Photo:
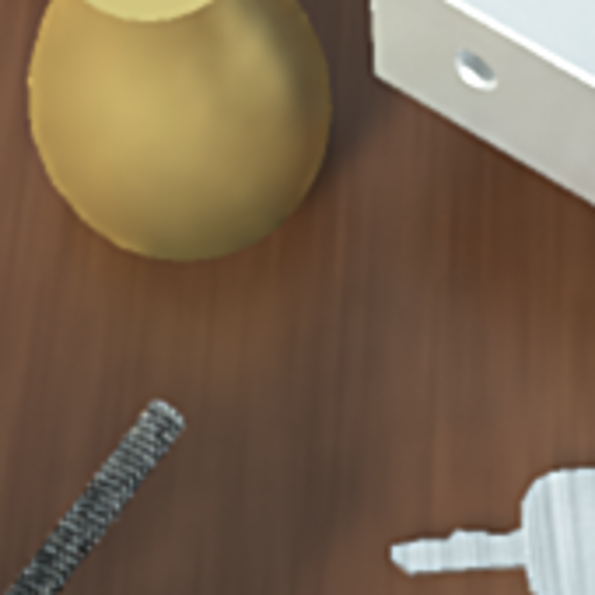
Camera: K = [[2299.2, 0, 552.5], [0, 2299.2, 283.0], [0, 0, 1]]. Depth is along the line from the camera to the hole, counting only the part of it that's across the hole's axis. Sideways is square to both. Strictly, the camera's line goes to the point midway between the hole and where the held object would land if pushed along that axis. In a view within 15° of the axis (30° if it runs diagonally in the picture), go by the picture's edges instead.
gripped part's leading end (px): [169, 413]
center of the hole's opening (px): [474, 69]
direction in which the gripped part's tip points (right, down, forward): [0.52, -0.75, 0.40]
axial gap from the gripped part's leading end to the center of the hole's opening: 70.6 mm
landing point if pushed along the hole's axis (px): [465, 66]
